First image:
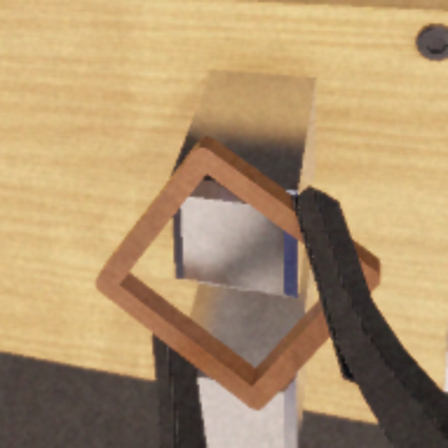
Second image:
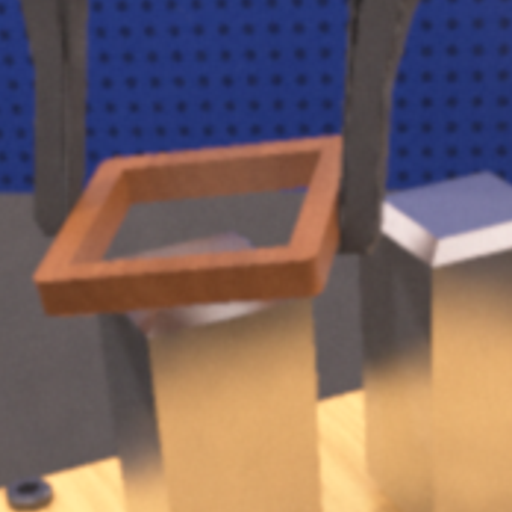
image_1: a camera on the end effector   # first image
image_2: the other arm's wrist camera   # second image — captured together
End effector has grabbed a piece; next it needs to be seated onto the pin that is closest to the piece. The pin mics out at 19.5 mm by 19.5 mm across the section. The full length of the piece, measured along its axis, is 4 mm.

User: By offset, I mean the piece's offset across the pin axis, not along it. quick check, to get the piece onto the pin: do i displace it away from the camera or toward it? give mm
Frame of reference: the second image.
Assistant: toward the camera, 1.3 mm
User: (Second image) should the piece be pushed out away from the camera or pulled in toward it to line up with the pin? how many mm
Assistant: pulled in toward the camera, 1.3 mm
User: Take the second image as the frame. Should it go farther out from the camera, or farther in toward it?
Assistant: Farther in toward the camera, 1.3 mm.
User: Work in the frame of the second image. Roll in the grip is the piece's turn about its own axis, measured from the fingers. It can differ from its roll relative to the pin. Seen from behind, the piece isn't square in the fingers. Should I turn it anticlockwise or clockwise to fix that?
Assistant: clockwise
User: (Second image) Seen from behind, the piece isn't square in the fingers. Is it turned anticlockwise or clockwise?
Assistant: anticlockwise
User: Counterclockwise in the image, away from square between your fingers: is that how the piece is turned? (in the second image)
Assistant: Yes
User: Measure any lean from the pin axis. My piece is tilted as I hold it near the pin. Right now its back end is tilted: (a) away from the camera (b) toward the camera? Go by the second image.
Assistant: b
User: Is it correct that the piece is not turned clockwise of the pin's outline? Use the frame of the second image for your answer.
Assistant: No
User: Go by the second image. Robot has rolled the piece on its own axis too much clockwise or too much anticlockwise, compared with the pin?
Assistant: clockwise
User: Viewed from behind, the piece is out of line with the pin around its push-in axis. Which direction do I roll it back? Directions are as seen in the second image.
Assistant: Counterclockwise
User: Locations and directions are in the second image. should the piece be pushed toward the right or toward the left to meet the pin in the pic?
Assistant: toward the left
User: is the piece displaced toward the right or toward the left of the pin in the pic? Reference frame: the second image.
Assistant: toward the right
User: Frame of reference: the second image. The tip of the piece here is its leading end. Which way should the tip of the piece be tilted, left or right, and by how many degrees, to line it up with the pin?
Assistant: Left, 6 degrees
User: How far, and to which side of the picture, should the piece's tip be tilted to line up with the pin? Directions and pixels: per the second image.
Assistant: 6° to the left
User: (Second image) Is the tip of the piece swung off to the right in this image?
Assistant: Yes.
